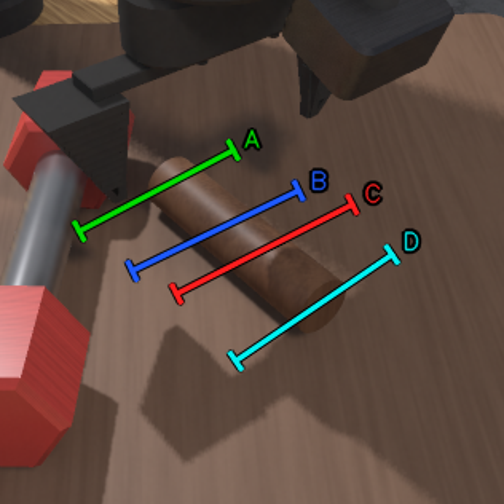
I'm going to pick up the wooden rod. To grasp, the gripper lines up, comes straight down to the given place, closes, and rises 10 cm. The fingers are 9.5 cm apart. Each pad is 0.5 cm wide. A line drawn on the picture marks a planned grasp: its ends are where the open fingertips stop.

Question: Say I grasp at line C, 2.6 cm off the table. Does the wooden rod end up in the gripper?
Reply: No.
